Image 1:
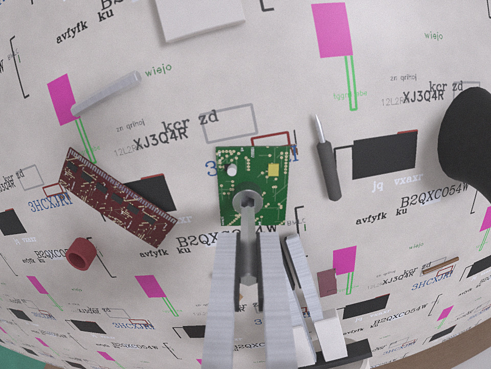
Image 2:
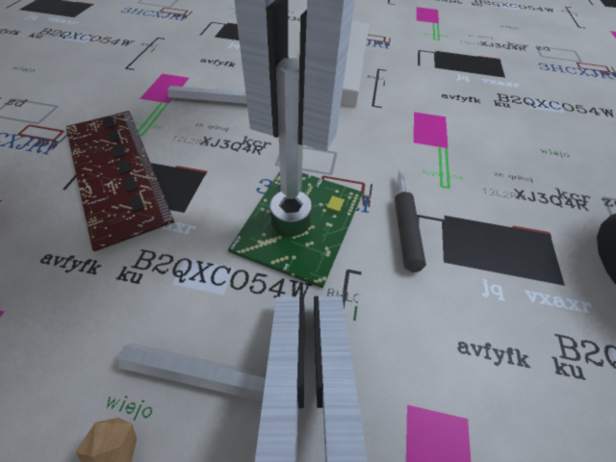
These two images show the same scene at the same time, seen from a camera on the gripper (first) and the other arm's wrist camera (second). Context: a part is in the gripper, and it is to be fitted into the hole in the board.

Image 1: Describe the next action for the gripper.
It's lined up and straight, so push it straight in.
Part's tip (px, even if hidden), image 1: (247, 211)
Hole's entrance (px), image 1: (247, 203)
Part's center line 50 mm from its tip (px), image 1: (248, 275)
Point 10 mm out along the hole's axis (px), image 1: (247, 212)
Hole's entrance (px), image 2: (290, 204)
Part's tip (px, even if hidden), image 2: (291, 190)
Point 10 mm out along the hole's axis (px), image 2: (290, 188)
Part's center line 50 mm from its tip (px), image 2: (291, 74)
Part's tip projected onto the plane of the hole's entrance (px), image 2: (291, 204)
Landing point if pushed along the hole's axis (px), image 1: (247, 203)
